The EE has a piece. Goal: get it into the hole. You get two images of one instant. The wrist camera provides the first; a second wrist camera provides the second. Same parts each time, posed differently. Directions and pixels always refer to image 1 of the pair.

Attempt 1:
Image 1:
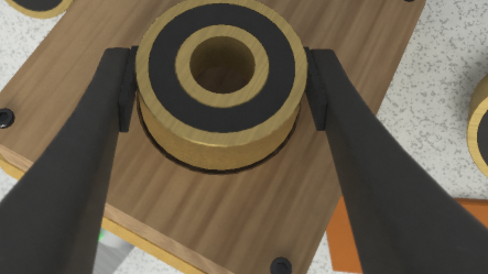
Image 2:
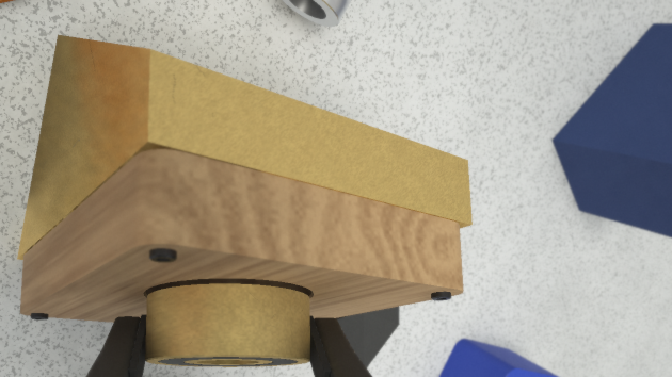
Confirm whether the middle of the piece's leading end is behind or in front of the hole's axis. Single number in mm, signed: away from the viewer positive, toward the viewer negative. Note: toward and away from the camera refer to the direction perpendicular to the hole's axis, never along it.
0.1
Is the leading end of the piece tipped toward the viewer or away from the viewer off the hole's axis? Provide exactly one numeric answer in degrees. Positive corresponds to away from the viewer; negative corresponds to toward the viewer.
0
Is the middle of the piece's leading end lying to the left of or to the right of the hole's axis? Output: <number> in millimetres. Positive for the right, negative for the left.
0.1
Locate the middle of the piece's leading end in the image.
(220, 93)
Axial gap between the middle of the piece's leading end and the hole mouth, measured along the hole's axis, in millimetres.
0.9 mm

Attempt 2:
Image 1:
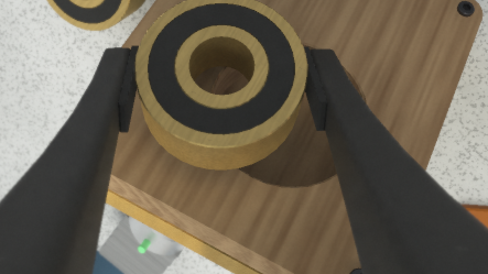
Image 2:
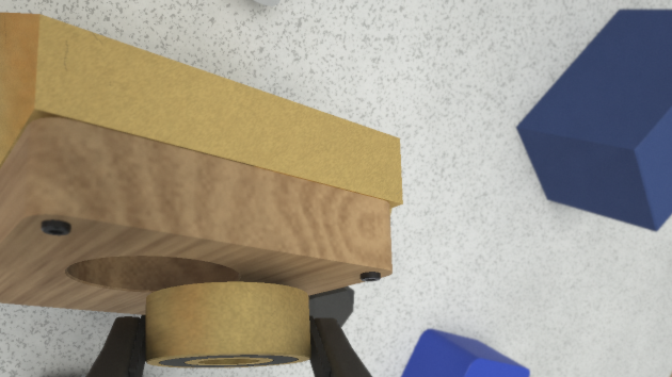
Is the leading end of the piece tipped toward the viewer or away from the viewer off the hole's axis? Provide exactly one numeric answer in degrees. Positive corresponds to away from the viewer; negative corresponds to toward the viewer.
1
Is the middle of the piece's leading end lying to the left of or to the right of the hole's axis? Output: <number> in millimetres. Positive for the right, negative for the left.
-17.9
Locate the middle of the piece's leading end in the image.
(221, 93)
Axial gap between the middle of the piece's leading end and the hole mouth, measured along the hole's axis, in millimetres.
5.0 mm

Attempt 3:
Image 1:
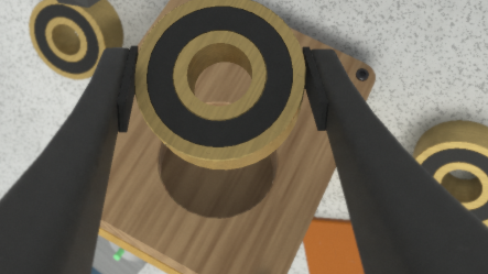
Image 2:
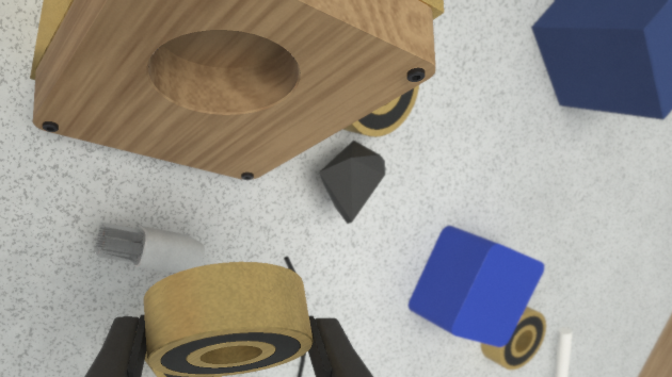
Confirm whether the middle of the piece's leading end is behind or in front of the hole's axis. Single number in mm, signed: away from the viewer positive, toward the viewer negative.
-3.5
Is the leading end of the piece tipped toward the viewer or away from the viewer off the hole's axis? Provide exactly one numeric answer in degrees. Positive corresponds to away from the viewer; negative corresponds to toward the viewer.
11
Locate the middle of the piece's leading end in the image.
(224, 90)
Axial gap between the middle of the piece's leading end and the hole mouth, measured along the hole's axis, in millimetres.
61.9 mm
